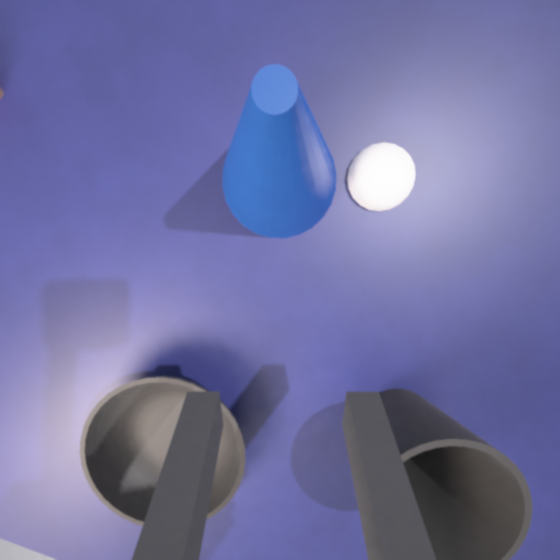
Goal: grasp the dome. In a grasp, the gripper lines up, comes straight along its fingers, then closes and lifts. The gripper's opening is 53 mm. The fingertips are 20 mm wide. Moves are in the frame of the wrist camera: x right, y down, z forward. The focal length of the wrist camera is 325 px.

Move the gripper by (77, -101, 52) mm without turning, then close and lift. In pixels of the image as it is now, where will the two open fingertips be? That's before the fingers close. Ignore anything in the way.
(367, 203) and (456, 203)

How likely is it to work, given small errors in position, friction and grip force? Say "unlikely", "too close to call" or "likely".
unlikely

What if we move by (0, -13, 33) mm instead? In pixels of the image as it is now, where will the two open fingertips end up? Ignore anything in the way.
(232, 359) and (331, 359)

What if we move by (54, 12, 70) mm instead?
(323, 383) and (405, 383)

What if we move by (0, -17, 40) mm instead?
(234, 348) and (329, 347)

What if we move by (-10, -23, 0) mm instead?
(198, 355) and (321, 355)
